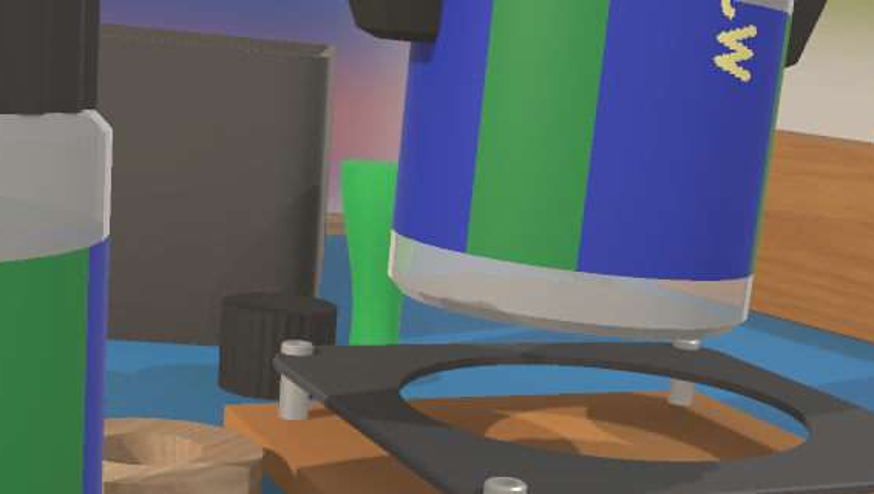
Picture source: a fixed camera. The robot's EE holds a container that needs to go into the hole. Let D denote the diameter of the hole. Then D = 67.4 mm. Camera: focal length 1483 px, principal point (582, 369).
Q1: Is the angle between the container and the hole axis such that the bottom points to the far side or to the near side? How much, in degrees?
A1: 1.1 degrees to the near side

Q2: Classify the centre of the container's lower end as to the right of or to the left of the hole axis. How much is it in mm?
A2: 7.9 mm left

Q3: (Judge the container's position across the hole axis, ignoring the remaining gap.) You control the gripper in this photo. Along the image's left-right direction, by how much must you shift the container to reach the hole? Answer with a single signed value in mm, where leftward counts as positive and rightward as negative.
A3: -7.9 mm

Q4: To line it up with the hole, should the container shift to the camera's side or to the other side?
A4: the camera's side

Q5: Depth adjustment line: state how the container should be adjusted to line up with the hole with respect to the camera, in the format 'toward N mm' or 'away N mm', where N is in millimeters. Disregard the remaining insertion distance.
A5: toward 3.8 mm

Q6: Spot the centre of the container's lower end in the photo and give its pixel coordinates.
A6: (566, 304)

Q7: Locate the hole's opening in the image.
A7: (605, 402)

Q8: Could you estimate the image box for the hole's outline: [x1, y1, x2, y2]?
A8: [398, 356, 811, 461]

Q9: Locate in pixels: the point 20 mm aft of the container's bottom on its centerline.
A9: (581, 182)

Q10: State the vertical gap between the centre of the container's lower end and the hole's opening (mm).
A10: 14.9

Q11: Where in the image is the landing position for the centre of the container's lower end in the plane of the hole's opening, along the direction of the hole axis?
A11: (557, 392)
